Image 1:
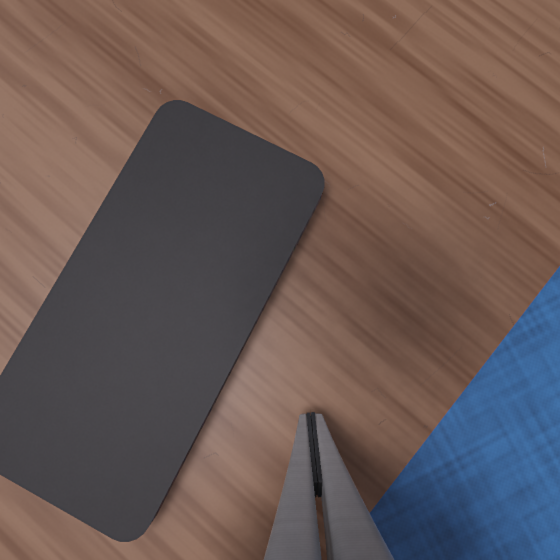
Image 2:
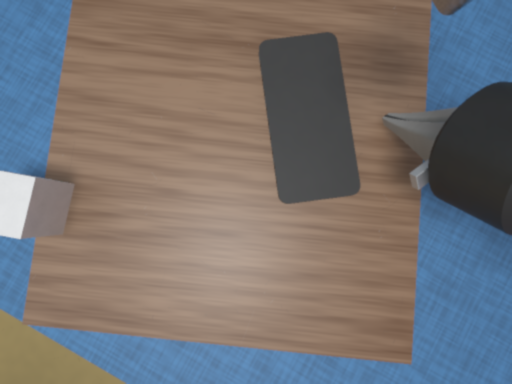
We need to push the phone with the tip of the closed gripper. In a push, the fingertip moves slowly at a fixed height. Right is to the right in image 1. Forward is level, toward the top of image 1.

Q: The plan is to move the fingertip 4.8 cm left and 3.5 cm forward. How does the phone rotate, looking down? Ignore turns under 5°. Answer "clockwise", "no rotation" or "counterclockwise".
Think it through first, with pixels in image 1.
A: The push goes from [310, 419] to [174, 318].
In image 1, it goes mostly left.
The center of mass is at [156, 305].
The push's line passes through the center of mass.
Pushing left, through the center of mass, slides it with almost no turn.
Answer: no rotation

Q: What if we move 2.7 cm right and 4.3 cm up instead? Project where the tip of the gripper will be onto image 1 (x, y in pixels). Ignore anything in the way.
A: [437, 460]
